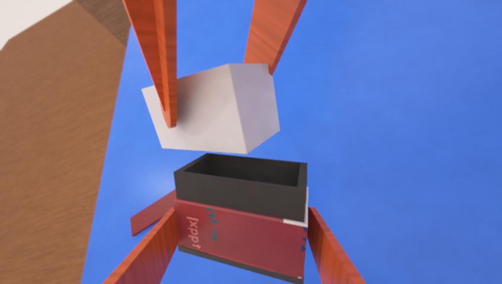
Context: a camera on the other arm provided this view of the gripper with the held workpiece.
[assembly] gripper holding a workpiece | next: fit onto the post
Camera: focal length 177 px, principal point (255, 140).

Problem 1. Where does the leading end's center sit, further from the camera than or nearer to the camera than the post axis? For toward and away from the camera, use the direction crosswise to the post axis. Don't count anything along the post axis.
further
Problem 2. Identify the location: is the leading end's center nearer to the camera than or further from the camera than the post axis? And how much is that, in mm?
further, 19.3 mm
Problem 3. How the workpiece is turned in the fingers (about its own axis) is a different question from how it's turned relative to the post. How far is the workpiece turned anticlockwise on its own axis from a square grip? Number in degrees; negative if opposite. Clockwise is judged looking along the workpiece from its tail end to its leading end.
22
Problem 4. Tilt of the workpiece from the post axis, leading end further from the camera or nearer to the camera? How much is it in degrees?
further, 1 deg
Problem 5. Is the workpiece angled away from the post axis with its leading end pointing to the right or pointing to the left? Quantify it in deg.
right, 10 deg
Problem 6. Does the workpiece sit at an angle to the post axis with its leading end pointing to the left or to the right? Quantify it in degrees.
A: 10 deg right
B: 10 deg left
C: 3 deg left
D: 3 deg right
A
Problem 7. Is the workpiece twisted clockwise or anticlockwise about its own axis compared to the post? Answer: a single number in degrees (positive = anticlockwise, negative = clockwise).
-16
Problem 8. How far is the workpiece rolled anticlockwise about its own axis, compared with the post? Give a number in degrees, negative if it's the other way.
-16
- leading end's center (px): (218, 140)
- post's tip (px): (244, 167)
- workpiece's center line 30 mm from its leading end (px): (203, 79)
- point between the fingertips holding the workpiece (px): (211, 115)
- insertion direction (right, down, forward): [0.00, 0.97, 0.25]
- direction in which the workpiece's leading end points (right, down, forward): [0.17, 0.94, 0.29]
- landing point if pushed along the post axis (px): (219, 154)
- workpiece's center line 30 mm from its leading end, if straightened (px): (215, 78)
